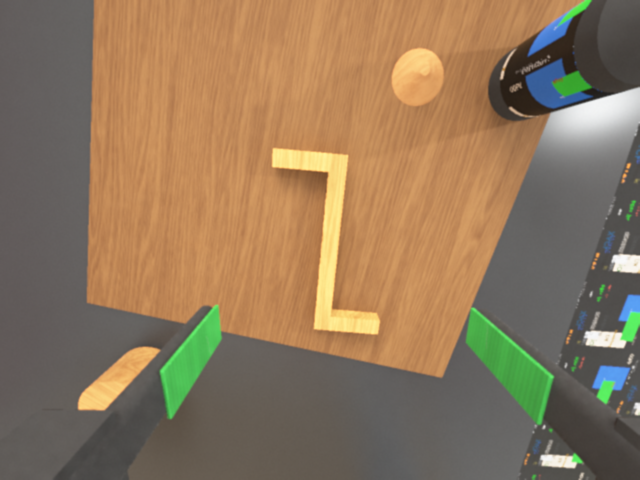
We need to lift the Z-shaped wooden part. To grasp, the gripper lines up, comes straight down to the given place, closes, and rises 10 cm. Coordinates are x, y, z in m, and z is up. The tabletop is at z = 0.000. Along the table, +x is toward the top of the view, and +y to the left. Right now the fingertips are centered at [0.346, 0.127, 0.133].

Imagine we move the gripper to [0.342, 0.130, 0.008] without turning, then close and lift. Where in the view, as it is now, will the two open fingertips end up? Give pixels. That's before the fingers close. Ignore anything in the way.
[270, 251] and [390, 253]

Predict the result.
It's held firmly, and lifts cleanly.

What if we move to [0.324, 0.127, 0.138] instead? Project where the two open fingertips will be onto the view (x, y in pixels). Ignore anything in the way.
[220, 372] and [467, 376]

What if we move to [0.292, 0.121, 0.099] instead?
[260, 370] and [436, 372]

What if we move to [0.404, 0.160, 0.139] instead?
[110, 189] and [409, 192]

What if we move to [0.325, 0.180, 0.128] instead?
[120, 355] and [345, 358]

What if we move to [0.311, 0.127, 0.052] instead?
[264, 305] and [404, 307]

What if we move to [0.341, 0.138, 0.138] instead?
[191, 339] and [447, 342]

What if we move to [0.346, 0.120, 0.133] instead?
[236, 322] and [484, 325]

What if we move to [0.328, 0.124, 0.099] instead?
[251, 317] and [437, 319]
